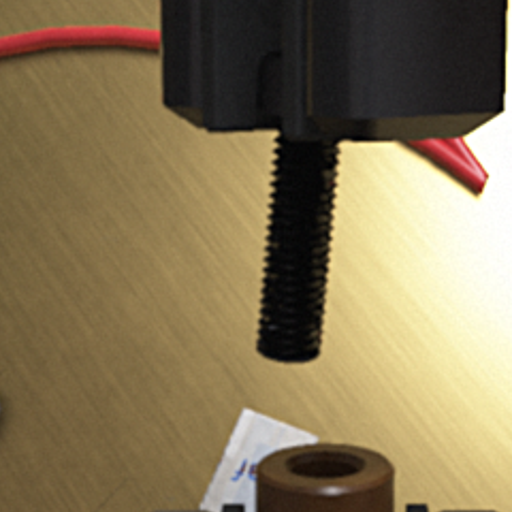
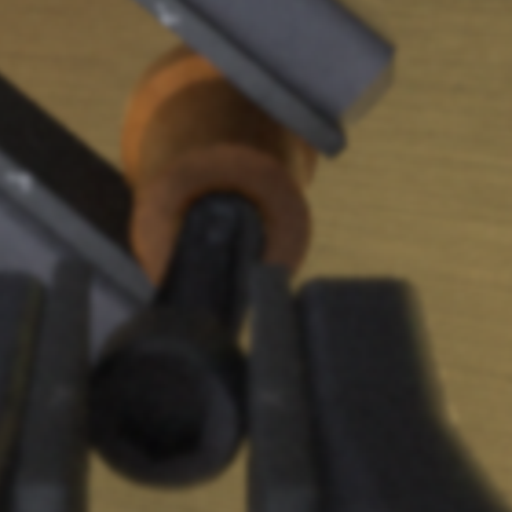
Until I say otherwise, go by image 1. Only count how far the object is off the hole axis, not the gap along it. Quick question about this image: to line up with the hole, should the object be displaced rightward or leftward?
It should be displaced rightward.
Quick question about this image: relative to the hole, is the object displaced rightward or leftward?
It's displaced leftward.
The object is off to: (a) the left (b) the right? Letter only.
a
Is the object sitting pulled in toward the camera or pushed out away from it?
Pulled in toward the camera, 2.9 mm.
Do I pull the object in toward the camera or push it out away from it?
Push it out away from the camera, 2.9 mm.
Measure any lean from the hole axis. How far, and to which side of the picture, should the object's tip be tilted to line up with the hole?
5.4° to the right
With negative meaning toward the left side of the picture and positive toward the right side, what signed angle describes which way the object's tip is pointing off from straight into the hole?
-5.4°
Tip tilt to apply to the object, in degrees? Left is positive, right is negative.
-5.4°
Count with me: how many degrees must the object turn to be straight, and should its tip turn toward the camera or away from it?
6.3 degrees, toward the camera.
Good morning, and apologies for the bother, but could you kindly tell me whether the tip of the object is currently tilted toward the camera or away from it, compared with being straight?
Away
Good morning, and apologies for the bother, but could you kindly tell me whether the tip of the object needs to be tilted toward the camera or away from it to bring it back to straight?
Toward
